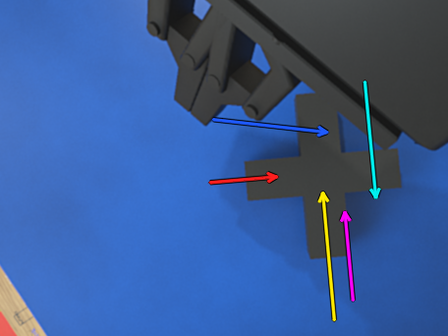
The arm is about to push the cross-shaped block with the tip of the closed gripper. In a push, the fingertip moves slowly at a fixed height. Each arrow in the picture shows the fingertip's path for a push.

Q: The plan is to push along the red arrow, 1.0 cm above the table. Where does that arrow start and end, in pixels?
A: From (210, 182) to (276, 176)

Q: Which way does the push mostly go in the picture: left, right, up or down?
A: right

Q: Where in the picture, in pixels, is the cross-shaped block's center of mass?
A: (320, 173)

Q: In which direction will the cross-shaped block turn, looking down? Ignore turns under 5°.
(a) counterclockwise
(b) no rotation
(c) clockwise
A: b
